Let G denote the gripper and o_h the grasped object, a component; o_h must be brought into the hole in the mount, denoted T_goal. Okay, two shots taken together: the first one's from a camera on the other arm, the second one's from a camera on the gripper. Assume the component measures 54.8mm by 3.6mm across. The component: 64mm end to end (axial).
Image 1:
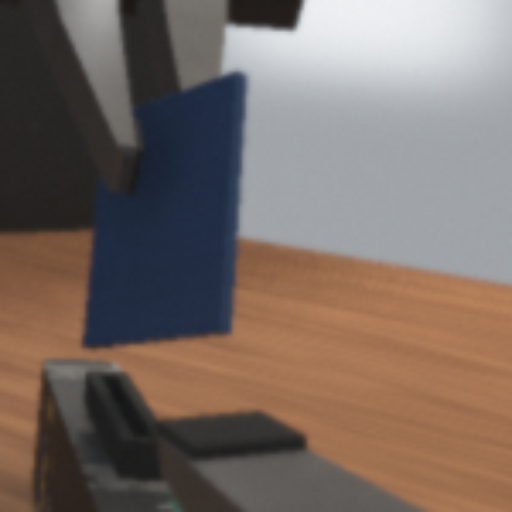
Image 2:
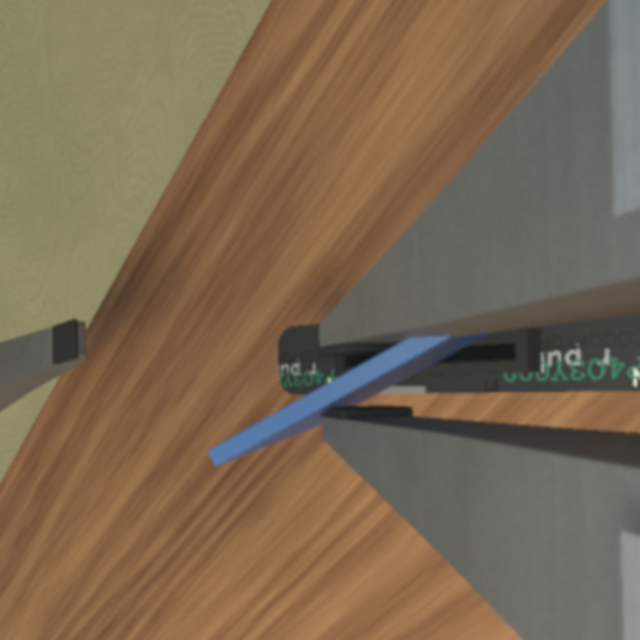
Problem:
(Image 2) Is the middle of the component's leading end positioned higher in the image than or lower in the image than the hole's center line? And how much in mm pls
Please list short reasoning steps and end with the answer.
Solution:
Leading end at (398, 375), hole at (420, 355)
Gap along the axis ≈ 15.0 mm
Pushed straight in, it lands at (427, 374)
Its miss has a component of 18.8 px toward the bottom of the picture
Scale that way ≈ 3.51 px/mm
Offset = 18.8 / 3.51 = 5.4 mm
=> 5.4 mm lower
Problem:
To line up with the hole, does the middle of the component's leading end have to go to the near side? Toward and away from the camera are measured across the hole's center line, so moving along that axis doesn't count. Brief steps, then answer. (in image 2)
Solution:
Image 2: leading end at (398, 375), hole at (420, 355)
Image 1: leading end at (151, 341), hole at (125, 402)
Let g be the gap along the axis, d the offset away from image 2's camera, and s the offset downward in image 2
s ≈ 5.3 mm
In image 2 it looks 5.8 mm out along the axis: 0.51 g + 0.86 d - 0.02 s = 5.8
In image 1 it looks 15.2 mm out along the axis: 0.97 g - 0.25 d + 0.04 s = 15.2
Solving: g = 14.9 mm, d = -2.0 mm
=> no
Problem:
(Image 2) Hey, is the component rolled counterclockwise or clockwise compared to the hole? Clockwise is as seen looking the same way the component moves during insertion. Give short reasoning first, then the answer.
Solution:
Across its leading end, its midline runs from (395, 369) to (401, 381)
Matched to the hole, that would run from (397, 368) to (398, 381)
So it's rolled about 26° counterclockwise
=> counterclockwise
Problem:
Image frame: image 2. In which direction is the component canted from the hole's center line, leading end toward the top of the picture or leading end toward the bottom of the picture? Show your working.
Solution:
Leading end at (398, 375)
50 mm back along its center line: (345, 389)
If it were straight, that would be at (272, 377)
The difference has a component of 11.5 px toward the bottom of the picture
At about 4.72 px/mm, that's 11.5 / 4.72 = 2.4 mm
Its rear end leans asin(2.4 / 50) = 3° that way, so its leading end points toward the top of the picture
=> up
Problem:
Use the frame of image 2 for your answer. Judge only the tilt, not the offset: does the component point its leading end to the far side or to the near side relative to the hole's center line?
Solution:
far side
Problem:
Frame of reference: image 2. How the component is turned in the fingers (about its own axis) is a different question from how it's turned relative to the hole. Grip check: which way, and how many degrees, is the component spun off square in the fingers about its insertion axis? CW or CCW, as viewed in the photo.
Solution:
CCW 27°
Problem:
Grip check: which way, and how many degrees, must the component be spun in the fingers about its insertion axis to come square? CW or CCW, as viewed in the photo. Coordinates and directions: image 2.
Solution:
CW 27°
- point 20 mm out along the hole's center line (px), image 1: (132, 321)
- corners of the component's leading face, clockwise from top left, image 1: (81, 347), (219, 332), (231, 334), (92, 349)
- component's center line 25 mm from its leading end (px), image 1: (159, 242)
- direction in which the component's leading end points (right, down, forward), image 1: [-0.11, 0.94, -0.32]
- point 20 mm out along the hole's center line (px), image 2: (381, 355)
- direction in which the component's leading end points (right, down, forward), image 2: [0.38, -0.08, 0.92]
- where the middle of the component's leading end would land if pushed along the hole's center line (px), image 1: (145, 401)
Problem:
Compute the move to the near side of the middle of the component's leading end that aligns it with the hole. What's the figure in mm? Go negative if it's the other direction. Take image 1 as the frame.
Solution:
+2.9
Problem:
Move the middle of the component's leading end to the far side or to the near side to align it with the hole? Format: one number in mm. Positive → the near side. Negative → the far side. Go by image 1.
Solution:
+2.9
